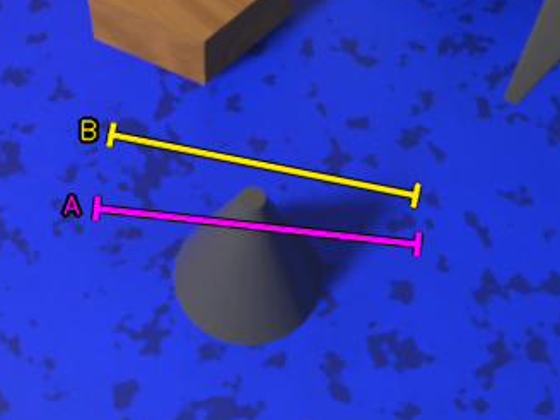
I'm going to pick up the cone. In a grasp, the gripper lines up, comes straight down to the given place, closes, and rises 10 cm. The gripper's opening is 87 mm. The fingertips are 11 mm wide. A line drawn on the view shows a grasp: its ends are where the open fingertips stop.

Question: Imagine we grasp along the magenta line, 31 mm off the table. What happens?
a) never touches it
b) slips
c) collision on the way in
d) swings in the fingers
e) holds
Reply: e
